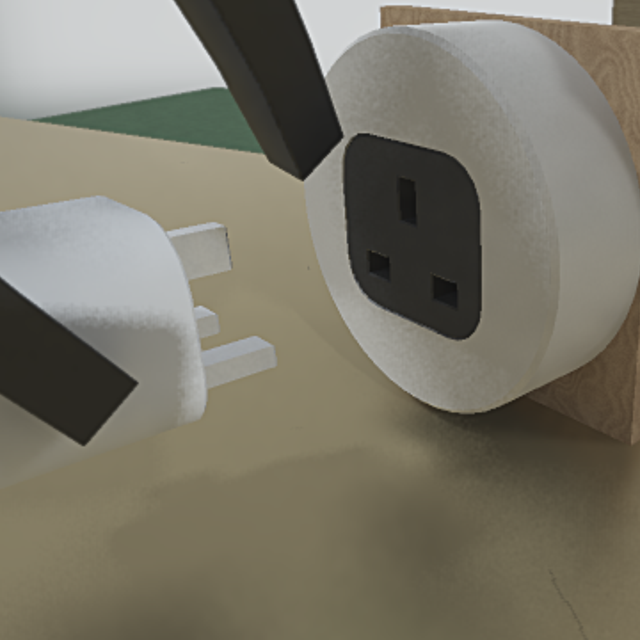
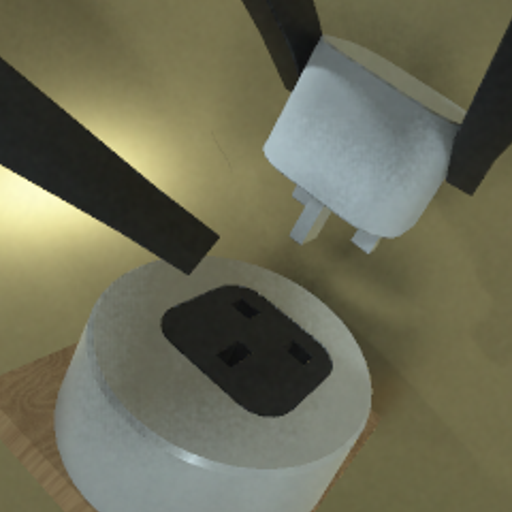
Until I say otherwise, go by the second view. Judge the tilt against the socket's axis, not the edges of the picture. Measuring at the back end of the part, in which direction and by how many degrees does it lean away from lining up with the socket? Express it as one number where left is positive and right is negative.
-2°
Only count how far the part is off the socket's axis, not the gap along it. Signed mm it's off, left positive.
-1.5 mm
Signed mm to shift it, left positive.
1.5 mm
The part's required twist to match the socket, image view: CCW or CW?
CW
